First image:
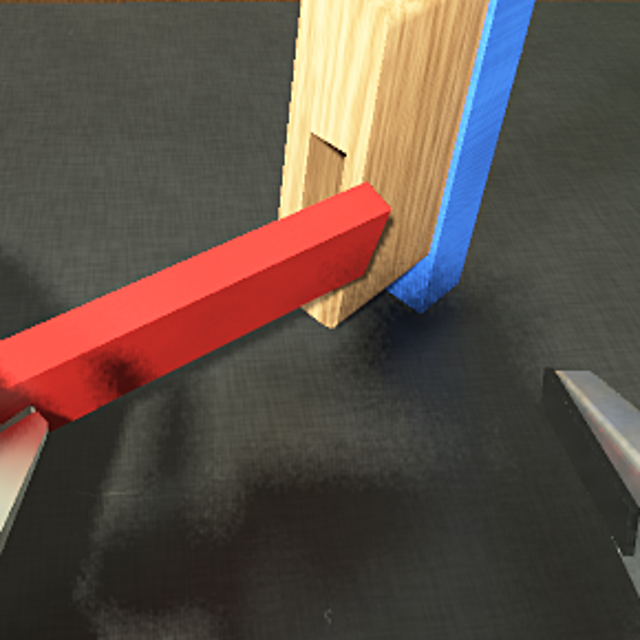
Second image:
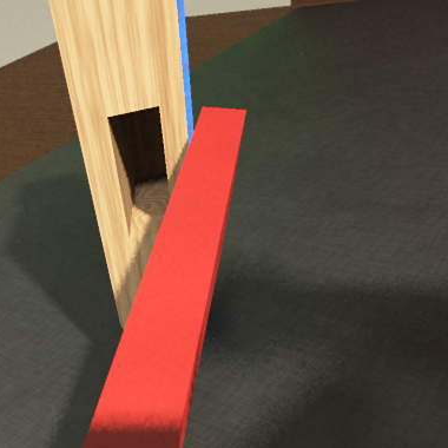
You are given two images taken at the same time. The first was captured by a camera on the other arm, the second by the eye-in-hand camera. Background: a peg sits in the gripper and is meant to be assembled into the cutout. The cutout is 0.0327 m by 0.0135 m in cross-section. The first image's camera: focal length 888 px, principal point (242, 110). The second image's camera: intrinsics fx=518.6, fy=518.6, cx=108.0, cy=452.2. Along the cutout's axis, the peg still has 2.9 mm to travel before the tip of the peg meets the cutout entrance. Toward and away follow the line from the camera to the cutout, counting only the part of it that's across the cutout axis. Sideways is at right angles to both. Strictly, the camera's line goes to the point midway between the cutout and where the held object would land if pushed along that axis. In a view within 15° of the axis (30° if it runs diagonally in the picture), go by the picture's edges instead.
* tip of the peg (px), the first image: (367, 228)
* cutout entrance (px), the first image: (321, 187)
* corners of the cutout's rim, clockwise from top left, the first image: (310, 131), (346, 153), (332, 241), (299, 218)
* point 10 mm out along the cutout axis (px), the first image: (298, 202)
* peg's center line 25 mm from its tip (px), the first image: (295, 262)
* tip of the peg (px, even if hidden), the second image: (215, 170)
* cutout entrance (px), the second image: (142, 178)
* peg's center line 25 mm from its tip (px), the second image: (203, 216)
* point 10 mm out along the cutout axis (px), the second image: (141, 193)
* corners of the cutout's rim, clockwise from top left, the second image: (107, 117), (159, 105), (173, 231), (129, 239)
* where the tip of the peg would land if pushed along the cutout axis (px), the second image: (214, 166)
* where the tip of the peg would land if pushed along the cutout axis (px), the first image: (374, 223)
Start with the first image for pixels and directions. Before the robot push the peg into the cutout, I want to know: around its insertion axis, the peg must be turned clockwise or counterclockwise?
Counterclockwise
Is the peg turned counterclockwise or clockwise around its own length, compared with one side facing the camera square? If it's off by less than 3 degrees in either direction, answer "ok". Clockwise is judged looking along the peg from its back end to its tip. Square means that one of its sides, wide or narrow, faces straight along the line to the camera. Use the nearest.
counterclockwise
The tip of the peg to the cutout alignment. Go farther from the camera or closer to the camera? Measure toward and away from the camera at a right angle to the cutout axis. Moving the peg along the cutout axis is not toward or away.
farther
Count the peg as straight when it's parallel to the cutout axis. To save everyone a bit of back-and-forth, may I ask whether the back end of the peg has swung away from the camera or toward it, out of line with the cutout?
Away
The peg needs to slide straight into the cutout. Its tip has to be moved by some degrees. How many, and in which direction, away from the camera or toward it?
7 degrees, away from the camera.
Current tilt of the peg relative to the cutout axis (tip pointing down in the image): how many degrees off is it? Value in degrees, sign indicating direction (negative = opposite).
+8
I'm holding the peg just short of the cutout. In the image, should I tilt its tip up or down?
Up
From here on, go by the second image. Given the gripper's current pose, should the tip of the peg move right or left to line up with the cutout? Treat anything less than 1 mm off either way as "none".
left
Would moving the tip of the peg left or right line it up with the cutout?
left
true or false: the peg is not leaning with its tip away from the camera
true
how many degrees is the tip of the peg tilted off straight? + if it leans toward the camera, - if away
+2°
